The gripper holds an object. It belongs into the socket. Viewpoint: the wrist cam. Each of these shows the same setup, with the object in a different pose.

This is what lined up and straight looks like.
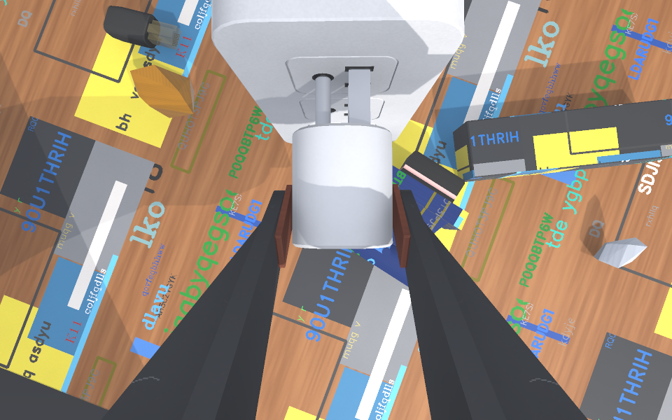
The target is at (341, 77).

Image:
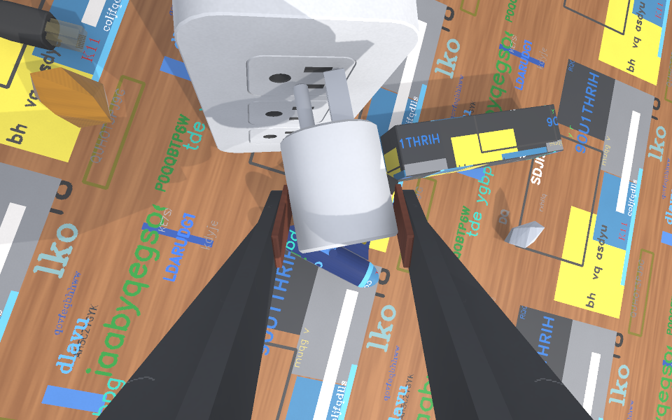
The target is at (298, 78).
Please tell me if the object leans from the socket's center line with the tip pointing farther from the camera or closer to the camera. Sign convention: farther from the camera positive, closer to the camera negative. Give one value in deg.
2

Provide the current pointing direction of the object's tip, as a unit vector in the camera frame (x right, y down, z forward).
[-0.18, -0.98, 0.08]

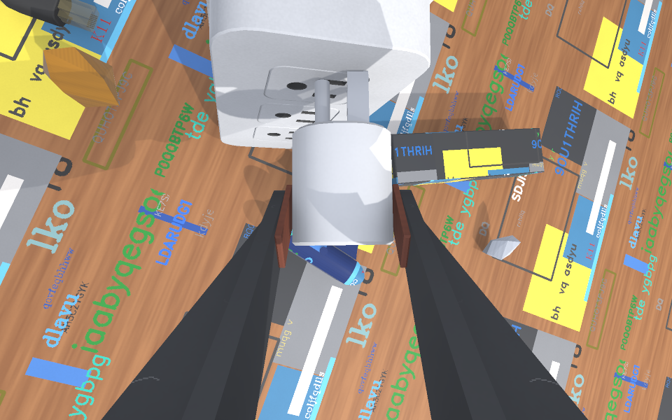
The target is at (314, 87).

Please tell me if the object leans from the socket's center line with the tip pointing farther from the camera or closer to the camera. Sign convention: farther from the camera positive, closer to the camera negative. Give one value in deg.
3

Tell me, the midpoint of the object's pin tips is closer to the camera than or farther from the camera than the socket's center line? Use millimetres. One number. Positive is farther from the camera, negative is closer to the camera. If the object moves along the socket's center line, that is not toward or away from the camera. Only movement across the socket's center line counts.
-8.4

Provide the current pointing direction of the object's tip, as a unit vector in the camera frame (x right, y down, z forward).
[-0.01, -1.00, 0.09]

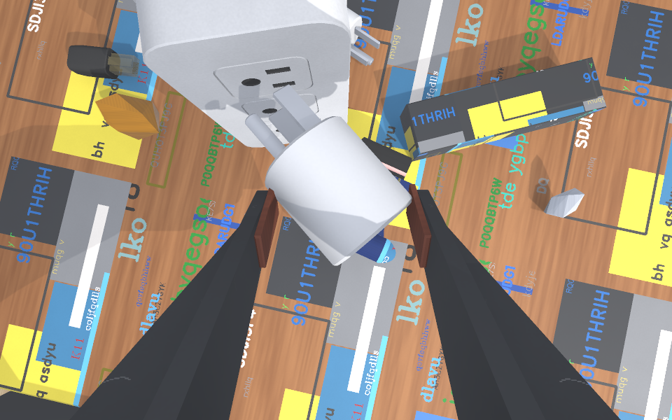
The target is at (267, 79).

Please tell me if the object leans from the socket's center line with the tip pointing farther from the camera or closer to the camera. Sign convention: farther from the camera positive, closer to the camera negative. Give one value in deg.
8

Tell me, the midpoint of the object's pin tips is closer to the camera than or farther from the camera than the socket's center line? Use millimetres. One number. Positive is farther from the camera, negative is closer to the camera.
-16.6

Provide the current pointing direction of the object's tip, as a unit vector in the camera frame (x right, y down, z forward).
[-0.65, -0.75, 0.07]

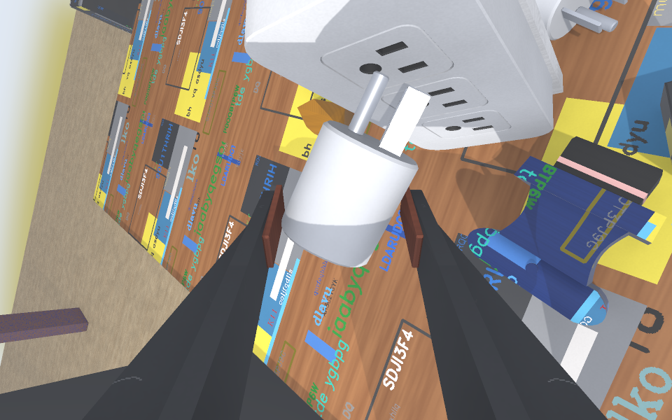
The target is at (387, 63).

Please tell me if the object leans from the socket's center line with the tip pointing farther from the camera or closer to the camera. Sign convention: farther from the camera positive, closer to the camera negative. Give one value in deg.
-21

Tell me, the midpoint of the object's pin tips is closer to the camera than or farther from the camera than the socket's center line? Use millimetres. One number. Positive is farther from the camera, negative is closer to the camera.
-5.5

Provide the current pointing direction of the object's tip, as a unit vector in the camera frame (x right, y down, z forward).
[0.42, -0.86, -0.30]

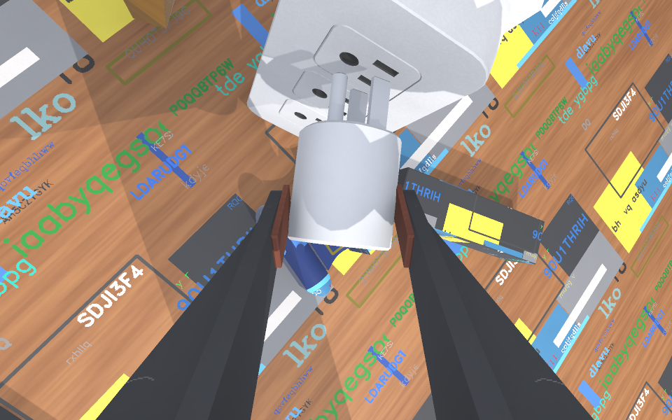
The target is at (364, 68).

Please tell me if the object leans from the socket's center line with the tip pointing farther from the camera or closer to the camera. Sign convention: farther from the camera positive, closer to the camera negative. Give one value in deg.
-3

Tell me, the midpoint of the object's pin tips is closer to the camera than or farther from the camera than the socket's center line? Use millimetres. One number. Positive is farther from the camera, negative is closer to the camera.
-5.4

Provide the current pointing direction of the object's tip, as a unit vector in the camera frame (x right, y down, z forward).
[0.11, -0.99, 0.07]

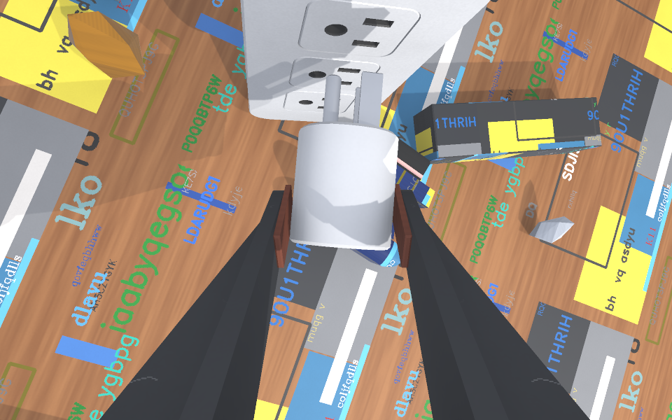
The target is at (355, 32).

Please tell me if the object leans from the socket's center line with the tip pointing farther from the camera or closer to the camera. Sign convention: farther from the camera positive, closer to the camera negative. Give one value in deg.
1

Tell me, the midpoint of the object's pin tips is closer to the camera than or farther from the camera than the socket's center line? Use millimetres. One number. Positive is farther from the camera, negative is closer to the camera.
5.3

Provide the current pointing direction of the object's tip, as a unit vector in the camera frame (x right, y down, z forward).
[0.08, -1.00, 0.05]

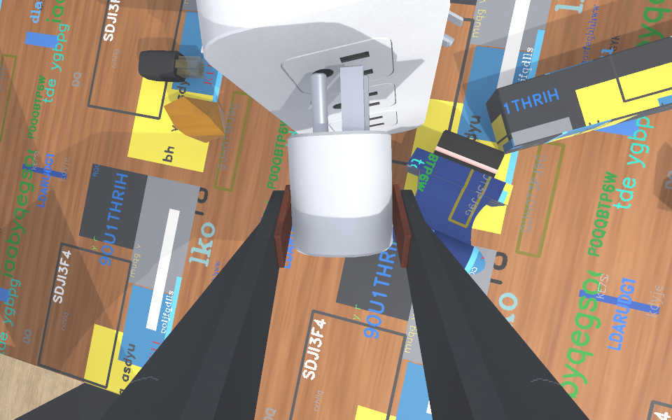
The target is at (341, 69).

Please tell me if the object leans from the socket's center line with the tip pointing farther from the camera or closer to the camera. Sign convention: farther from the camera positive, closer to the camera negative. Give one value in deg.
-10

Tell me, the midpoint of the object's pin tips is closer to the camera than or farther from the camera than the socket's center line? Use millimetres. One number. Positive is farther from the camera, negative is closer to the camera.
-5.5

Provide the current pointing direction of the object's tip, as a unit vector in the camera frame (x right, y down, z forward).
[-0.04, -0.99, -0.14]
